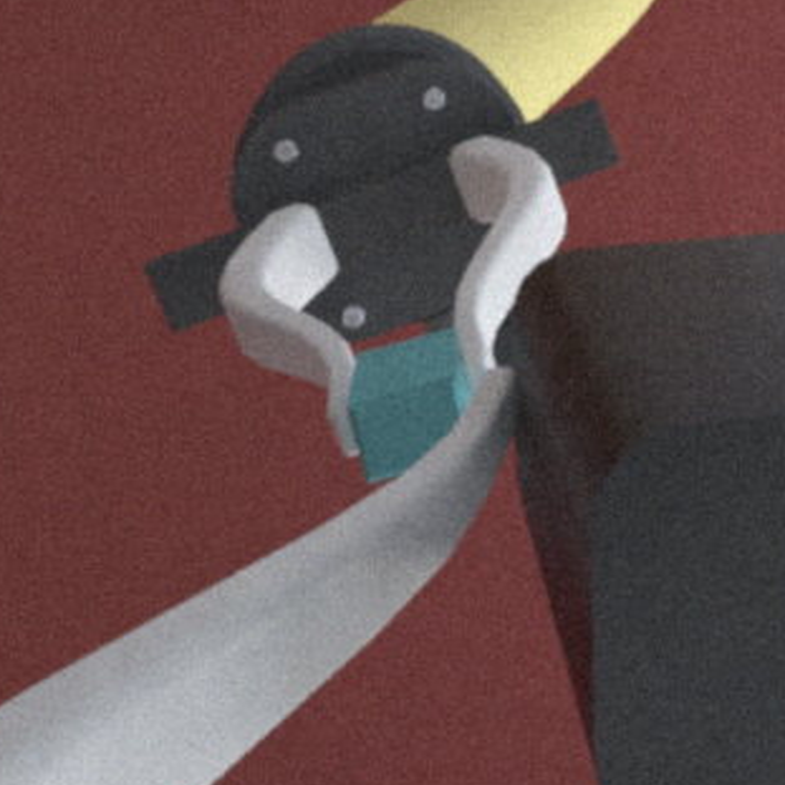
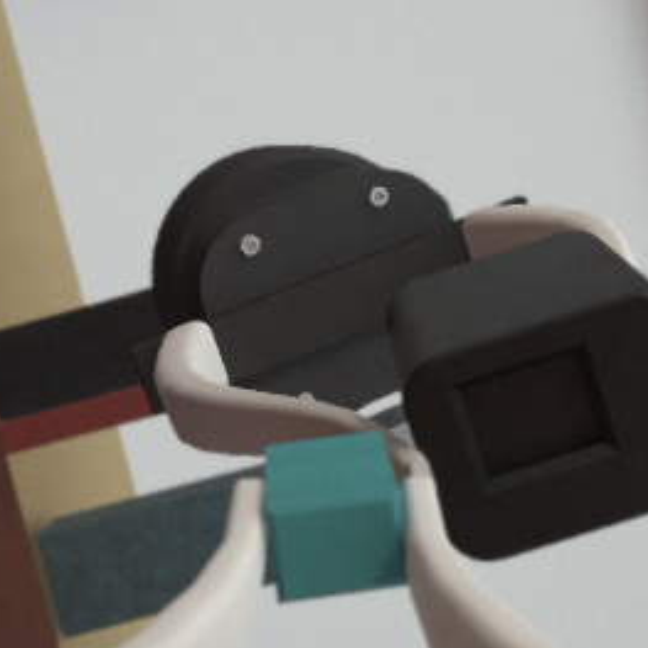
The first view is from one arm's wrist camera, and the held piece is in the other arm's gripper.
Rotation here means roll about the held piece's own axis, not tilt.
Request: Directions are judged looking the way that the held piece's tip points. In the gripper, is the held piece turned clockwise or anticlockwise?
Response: anticlockwise

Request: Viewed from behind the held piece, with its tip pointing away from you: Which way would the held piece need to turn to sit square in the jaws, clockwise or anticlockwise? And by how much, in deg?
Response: 7° clockwise

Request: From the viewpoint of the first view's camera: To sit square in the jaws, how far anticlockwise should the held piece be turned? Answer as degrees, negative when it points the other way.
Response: 7

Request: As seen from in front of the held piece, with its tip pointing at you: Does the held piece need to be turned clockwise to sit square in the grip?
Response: no
